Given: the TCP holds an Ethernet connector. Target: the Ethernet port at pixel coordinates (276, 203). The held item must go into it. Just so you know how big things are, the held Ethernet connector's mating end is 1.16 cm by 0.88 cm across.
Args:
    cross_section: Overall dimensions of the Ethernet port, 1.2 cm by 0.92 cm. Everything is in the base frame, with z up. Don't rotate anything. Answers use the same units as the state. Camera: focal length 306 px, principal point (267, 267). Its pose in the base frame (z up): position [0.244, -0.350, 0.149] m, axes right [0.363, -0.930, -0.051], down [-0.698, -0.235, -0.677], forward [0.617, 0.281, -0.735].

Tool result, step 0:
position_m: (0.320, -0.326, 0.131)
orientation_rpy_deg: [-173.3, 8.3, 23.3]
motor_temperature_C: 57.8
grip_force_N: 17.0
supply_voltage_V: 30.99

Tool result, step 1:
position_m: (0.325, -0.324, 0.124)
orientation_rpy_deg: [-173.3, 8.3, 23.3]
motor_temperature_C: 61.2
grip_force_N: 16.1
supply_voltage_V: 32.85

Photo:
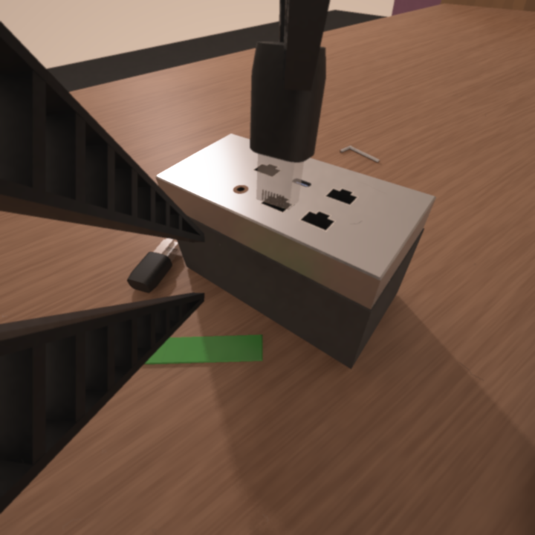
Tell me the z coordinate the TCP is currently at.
0.124
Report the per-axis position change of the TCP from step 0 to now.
(0.005, 0.002, -0.007)
